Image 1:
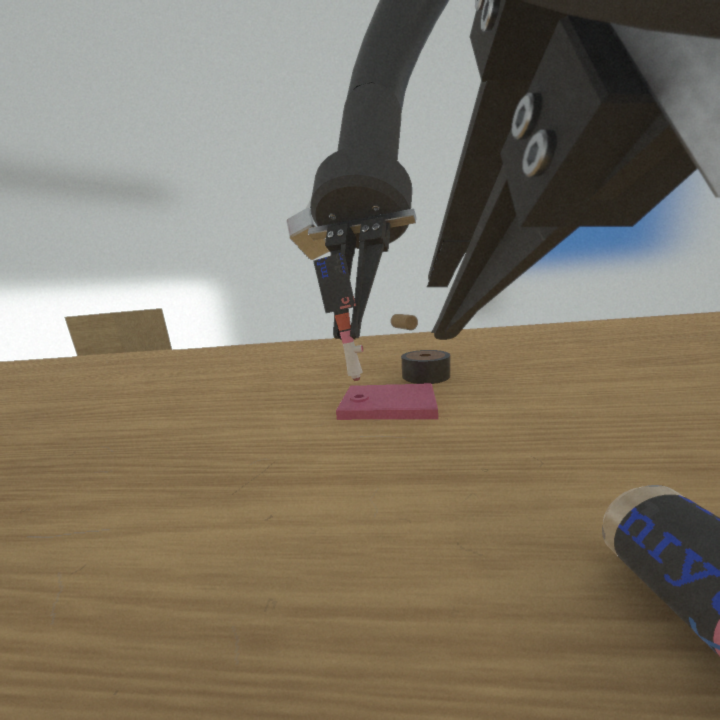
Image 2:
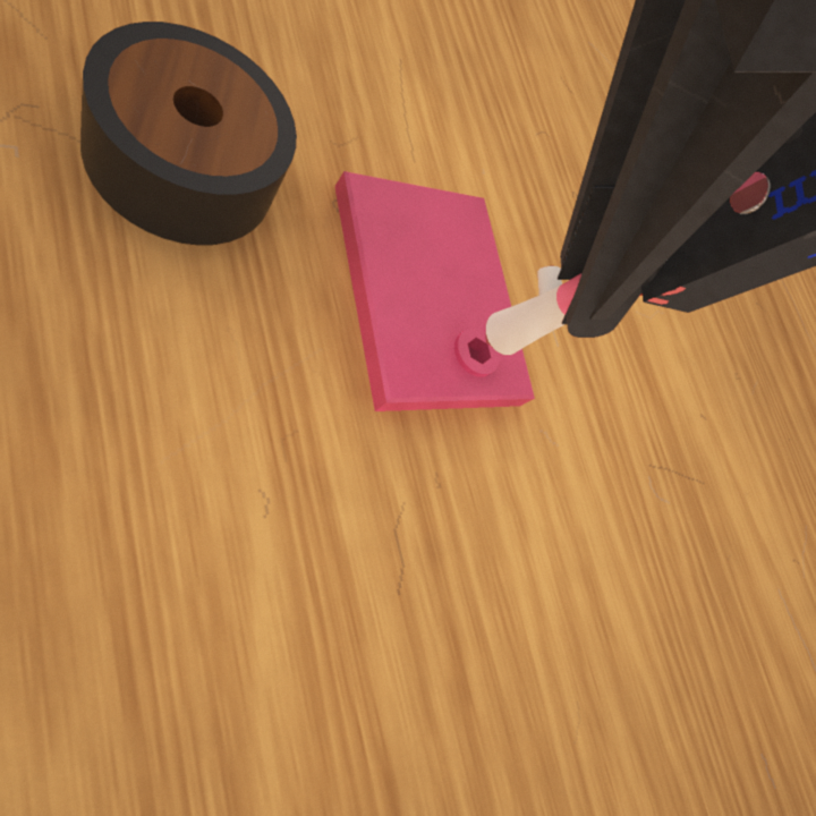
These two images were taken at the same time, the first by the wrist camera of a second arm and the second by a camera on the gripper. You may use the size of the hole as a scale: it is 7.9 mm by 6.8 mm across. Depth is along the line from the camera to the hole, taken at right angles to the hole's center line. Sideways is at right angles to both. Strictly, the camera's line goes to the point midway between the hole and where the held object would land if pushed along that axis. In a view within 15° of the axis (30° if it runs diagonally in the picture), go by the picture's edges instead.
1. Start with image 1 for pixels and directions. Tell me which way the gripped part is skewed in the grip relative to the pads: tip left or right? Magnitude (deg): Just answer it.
8.0 degrees right
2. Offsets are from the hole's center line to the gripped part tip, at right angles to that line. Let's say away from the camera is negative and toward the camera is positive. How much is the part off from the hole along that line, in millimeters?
-4.2 mm
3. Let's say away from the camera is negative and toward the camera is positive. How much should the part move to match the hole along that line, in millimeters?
+4.2 mm
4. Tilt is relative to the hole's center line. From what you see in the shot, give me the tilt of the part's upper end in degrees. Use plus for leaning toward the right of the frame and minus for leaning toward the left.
-7.3°
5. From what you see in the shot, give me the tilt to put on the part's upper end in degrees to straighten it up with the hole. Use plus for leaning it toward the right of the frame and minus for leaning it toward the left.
7.3°
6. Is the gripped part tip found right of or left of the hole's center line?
Left
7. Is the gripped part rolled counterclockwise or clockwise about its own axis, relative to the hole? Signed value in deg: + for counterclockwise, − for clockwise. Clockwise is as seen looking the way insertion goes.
-6.9
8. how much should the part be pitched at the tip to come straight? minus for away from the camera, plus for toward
-3.5°
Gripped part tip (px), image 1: (356, 380)
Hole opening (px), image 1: (359, 396)
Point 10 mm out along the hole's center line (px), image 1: (357, 382)
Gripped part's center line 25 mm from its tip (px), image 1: (349, 346)
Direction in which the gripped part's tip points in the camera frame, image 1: [0.21, 0.96, 0.18]
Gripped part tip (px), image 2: (492, 338)
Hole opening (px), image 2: (479, 350)
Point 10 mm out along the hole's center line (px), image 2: (502, 334)
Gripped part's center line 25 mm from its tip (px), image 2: (561, 305)
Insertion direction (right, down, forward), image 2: [-0.48, 0.32, 0.82]
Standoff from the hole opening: 10.5 mm
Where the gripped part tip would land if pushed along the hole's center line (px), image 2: (468, 355)
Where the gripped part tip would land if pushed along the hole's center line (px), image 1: (358, 394)
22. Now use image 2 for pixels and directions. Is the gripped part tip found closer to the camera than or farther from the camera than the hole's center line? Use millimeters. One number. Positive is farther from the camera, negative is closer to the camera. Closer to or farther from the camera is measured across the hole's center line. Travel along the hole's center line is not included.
-4.2
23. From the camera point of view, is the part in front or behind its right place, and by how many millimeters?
In front, 4.2 mm
